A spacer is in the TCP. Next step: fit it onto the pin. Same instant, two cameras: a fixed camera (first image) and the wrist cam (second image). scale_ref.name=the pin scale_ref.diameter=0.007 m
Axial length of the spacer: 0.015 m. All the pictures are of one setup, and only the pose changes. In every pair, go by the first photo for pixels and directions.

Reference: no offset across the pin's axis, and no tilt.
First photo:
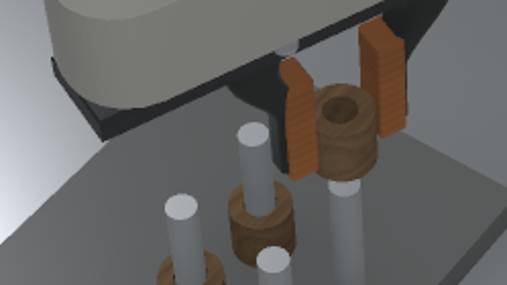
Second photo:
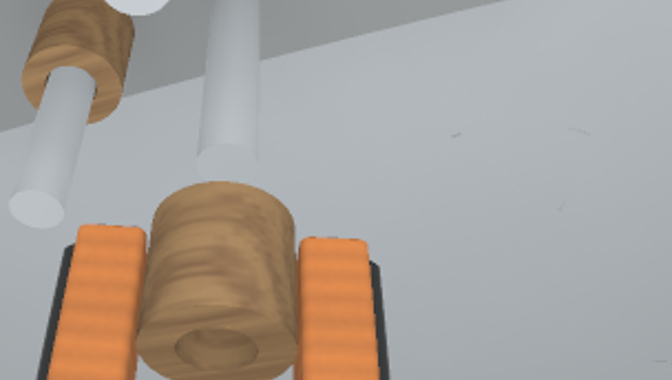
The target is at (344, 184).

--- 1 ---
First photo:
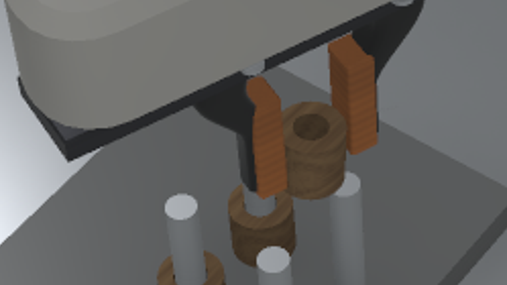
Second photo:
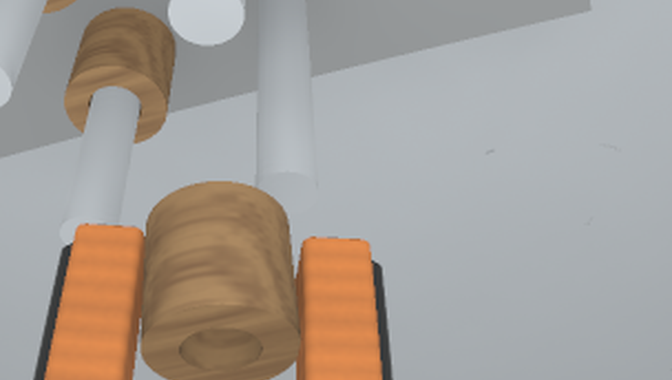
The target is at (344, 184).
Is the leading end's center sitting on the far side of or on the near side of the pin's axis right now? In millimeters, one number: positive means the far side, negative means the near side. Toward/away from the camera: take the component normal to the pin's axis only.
-2.4

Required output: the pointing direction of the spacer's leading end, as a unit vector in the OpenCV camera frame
[-0.05, 0.71, 0.71]

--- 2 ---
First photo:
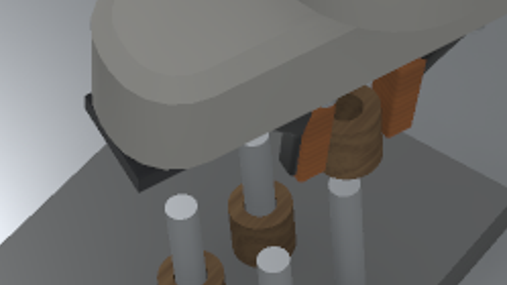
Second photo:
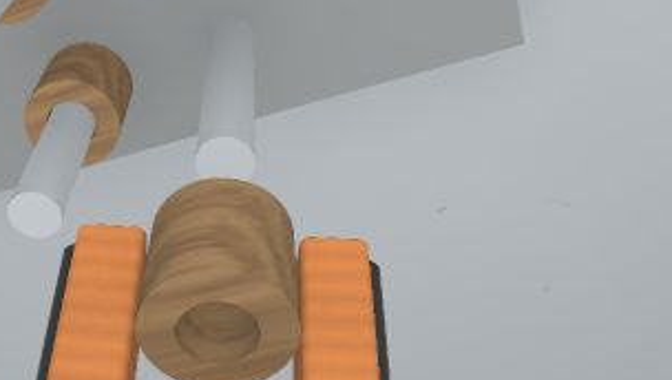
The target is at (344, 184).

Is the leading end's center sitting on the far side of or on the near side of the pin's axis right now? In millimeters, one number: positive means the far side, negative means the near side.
-1.6

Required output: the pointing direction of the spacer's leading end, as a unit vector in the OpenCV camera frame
[0.01, 0.68, 0.74]

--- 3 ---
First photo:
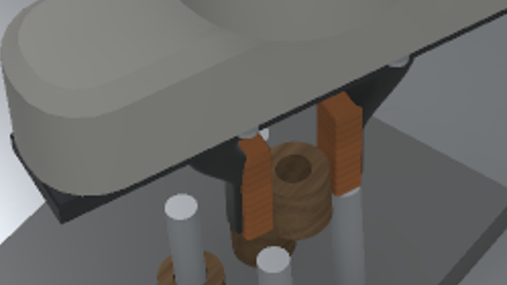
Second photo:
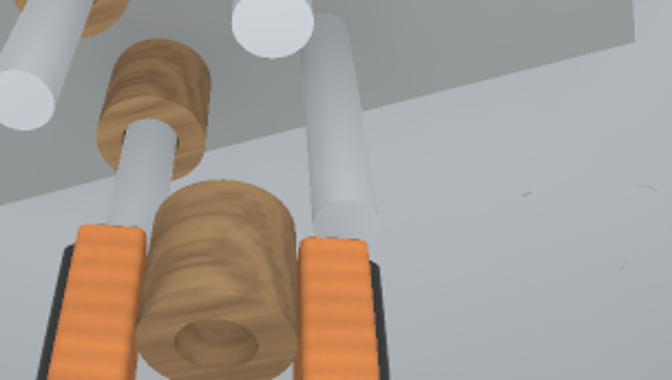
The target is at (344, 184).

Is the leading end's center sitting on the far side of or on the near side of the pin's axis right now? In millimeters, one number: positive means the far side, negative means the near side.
-7.3

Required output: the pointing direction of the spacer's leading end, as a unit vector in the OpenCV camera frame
[0.02, 0.67, 0.74]

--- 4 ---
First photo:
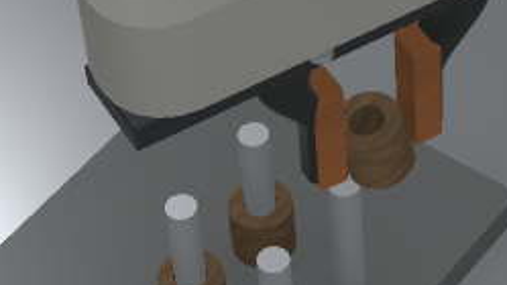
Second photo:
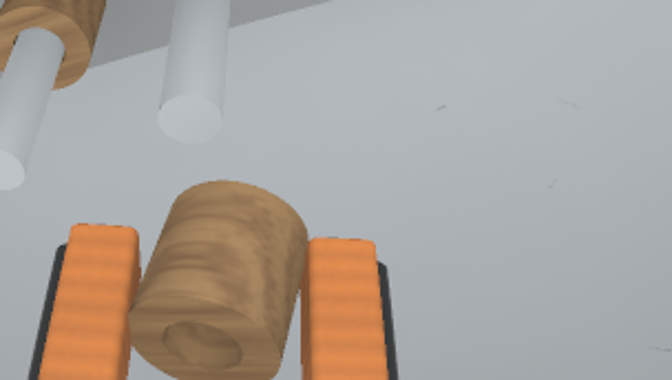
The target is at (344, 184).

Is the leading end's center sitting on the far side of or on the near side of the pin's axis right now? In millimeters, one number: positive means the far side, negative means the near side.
-2.5

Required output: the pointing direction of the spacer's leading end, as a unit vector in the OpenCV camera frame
[0.18, 0.59, 0.78]

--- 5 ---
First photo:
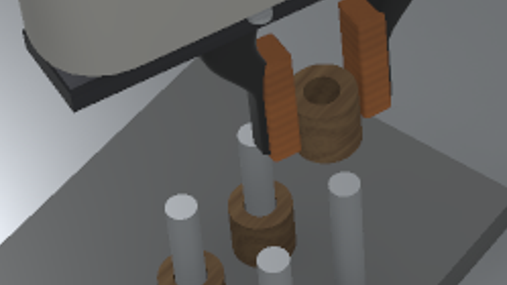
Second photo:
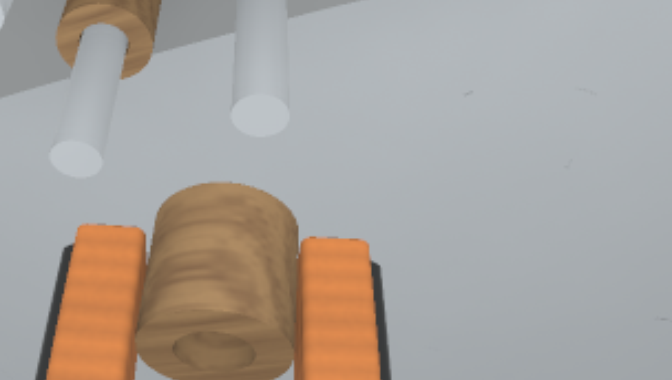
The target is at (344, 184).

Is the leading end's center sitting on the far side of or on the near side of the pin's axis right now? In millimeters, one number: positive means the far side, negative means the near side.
-1.3

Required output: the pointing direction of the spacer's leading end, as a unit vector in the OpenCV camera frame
[0.04, 0.66, 0.75]
